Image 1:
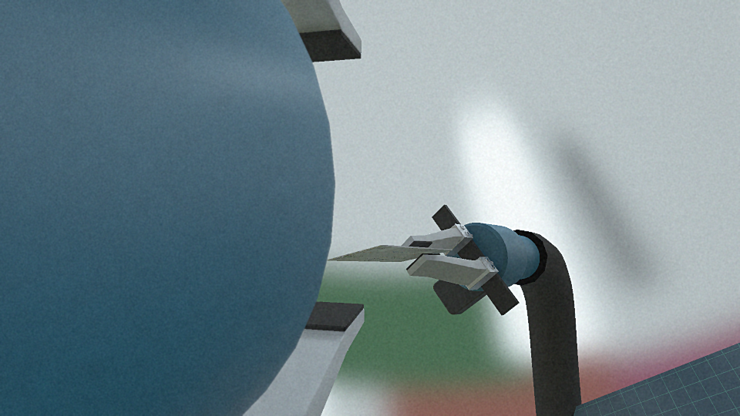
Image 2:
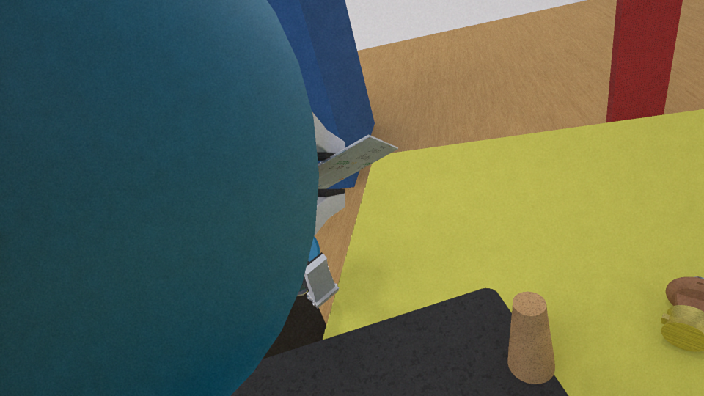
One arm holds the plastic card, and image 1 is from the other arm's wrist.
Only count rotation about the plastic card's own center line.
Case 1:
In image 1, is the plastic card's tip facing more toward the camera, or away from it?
Toward
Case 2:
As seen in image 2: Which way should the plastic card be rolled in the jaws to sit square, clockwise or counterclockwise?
Clockwise
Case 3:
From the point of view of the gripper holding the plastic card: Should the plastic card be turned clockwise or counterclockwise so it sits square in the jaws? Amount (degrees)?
Clockwise, 28°
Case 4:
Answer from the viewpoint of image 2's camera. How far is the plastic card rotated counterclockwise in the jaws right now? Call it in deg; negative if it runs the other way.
28
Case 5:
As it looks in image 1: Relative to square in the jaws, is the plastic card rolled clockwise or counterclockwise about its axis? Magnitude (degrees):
Clockwise, 28°
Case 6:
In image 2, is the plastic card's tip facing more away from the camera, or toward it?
Away
